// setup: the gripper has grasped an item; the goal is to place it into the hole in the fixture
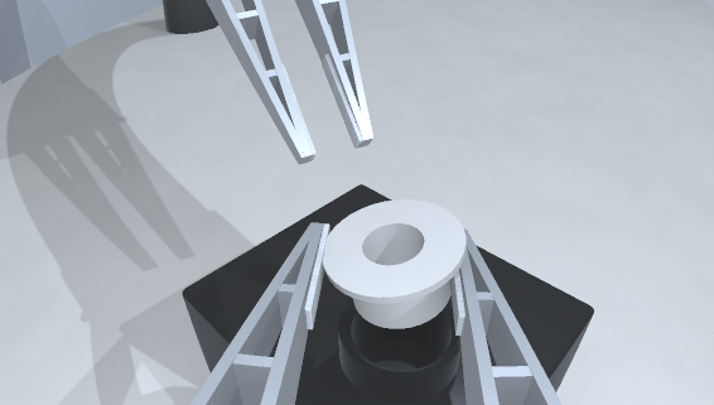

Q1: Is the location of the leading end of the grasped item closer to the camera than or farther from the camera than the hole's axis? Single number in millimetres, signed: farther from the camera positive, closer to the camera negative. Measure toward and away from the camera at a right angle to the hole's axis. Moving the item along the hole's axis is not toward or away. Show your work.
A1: Leading end at [402, 290], hole at [401, 324]
Gap along the axis ≈ 13.0 mm
Pushed straight in, it lands at [399, 322]
Its miss has a component of 2.0 px farther from the camera
Scale that way ≈ 2.76 px/mm
Offset = 2.0 / 2.76 = 0.7 mm
Final answer: 0.7

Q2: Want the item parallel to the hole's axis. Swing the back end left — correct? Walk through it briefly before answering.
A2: Leading end at [402, 290]
10 mm back along its center line: [396, 262]
If it were straight, that would be at [404, 262]
The difference has a component of 7.2 px left
At about 4.08 px/mm, that's 7.2 / 4.08 = 1.8 mm
Its back end leans asin(1.8 / 10) = 10° that way, so its leading end points right
Final answer: no
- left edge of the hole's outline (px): [351, 320]
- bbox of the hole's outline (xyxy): [351, 288, 452, 365]
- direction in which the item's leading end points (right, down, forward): [0.15, 0.83, 0.54]
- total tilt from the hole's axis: 10 degrees
